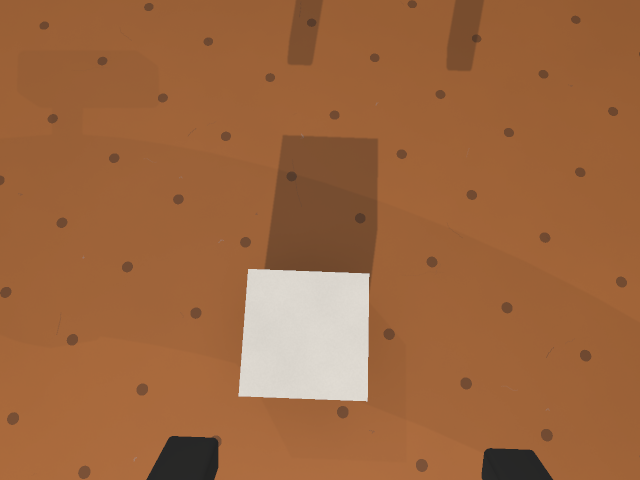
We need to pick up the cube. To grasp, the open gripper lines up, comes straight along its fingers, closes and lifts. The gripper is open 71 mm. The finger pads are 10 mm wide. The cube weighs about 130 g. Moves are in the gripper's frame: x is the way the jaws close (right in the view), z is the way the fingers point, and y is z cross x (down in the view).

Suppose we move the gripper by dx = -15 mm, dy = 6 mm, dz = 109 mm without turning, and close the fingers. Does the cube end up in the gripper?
Yes

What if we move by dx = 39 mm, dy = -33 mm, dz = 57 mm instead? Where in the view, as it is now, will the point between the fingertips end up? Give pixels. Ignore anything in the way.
[449, 284]

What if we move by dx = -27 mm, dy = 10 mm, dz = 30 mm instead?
[265, 420]

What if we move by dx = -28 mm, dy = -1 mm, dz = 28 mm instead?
[260, 394]
